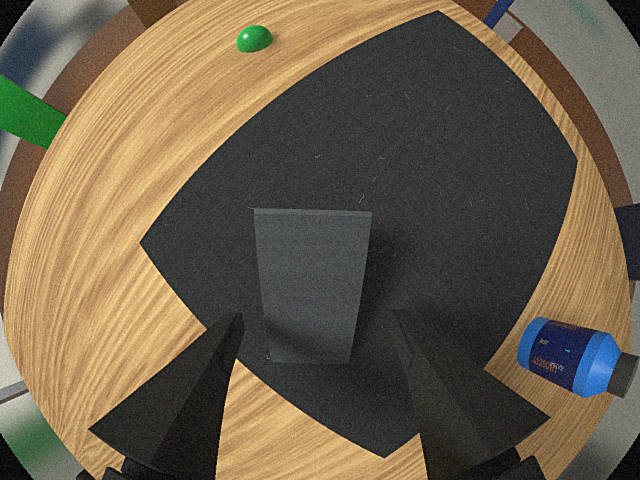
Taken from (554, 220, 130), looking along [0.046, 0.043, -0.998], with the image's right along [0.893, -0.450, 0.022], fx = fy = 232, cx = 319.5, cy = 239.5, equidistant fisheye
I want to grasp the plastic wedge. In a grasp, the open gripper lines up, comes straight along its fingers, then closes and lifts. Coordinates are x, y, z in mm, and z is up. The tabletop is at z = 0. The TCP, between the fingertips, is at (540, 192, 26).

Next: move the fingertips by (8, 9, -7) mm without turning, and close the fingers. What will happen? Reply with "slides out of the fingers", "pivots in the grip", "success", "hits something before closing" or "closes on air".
success

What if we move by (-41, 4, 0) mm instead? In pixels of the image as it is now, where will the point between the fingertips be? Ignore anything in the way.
(239, 347)

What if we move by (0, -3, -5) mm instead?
(318, 322)

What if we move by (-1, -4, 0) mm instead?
(318, 328)

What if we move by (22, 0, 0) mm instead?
(359, 299)

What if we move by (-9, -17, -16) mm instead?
(315, 345)
